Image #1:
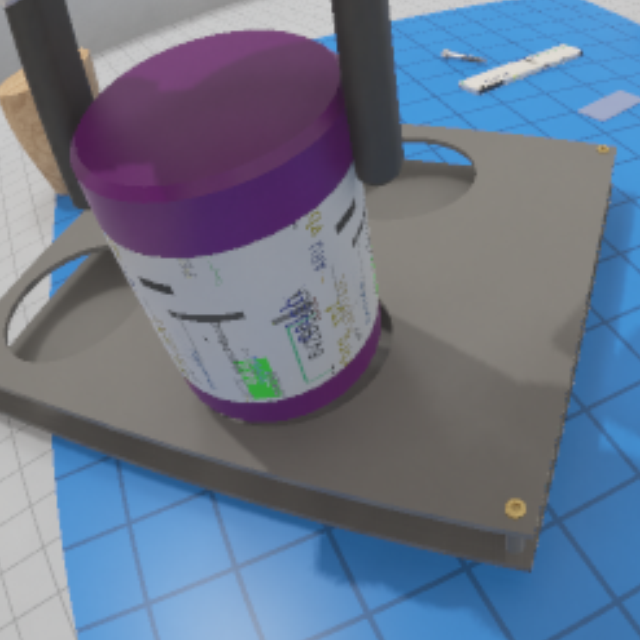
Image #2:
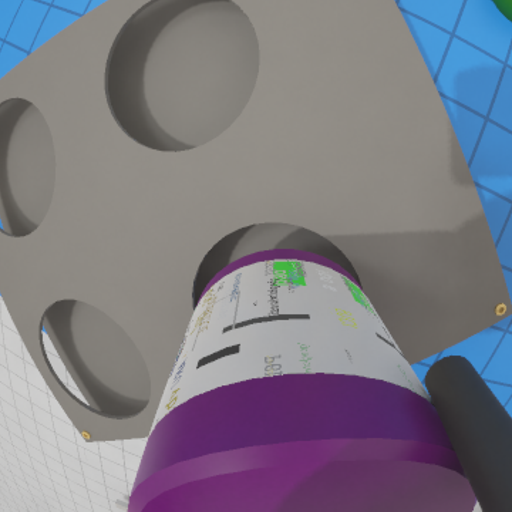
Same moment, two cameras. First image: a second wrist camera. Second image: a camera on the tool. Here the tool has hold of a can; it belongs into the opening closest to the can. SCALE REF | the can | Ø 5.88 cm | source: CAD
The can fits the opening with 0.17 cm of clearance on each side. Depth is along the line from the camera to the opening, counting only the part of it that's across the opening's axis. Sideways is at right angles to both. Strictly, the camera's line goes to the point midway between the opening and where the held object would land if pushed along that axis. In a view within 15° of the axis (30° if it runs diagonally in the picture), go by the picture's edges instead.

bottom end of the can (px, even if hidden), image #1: (278, 333)
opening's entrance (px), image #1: (289, 341)
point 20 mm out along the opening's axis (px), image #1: (272, 291)
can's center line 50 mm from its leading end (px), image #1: (234, 200)
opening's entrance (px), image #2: (276, 308)
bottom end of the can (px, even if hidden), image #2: (283, 329)
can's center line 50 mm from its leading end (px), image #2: (295, 439)
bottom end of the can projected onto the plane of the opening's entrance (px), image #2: (285, 318)
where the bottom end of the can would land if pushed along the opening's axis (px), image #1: (286, 354)
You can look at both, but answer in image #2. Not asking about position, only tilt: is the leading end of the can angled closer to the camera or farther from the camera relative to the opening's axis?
closer
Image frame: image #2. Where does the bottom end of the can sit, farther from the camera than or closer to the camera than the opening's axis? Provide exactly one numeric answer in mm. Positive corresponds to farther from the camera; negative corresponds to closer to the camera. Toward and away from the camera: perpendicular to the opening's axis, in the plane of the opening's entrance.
3
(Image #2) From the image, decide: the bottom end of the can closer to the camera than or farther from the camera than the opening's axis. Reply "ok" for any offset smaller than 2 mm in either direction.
farther
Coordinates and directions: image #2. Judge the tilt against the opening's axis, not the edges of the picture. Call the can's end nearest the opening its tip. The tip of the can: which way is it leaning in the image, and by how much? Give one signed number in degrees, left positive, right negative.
8°
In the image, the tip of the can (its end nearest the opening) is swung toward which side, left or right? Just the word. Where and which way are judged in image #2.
left
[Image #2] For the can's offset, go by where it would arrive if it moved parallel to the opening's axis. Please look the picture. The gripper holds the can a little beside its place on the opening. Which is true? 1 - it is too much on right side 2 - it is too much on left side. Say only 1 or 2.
1
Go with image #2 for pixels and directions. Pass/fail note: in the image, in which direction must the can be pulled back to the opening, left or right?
Left
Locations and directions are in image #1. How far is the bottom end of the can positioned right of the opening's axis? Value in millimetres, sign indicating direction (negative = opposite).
-2
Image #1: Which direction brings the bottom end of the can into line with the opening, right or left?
right
